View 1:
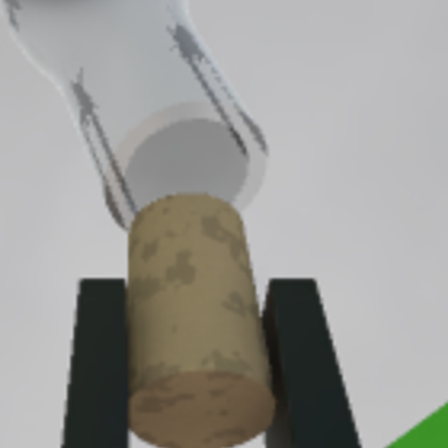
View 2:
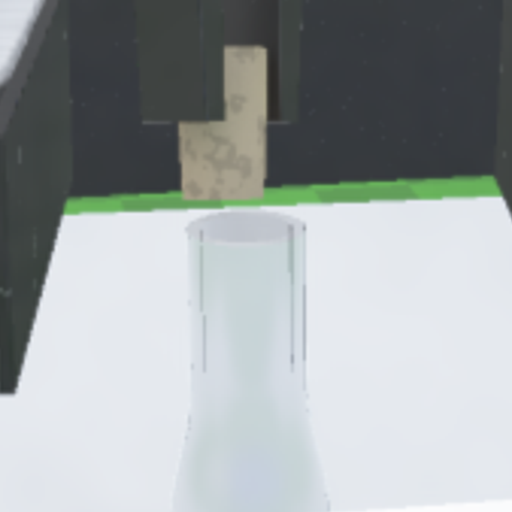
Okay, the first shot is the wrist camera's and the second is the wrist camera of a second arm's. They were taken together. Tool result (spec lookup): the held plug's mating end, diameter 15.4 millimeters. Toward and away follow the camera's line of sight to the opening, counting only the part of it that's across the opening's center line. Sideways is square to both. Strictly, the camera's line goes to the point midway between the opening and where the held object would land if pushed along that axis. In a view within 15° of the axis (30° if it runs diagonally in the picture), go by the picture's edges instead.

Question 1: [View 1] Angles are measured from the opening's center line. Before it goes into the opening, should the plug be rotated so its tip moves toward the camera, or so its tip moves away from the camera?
It should be rotated so its tip moves away from the camera.

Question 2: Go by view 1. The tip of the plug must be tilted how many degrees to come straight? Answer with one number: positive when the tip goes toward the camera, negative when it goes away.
-4°

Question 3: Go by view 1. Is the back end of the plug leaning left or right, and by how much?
Left, 15°

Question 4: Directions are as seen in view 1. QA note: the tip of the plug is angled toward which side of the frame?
Right

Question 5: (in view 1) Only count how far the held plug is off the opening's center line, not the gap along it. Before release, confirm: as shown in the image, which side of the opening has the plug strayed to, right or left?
Left

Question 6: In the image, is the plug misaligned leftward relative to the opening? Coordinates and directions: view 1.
Yes

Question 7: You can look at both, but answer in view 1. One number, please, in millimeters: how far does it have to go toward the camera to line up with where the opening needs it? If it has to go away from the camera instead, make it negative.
+5 mm

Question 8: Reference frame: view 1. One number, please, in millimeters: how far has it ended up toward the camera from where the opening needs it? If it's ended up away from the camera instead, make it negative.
-5 mm

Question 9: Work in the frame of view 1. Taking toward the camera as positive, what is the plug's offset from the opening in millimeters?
-5 mm
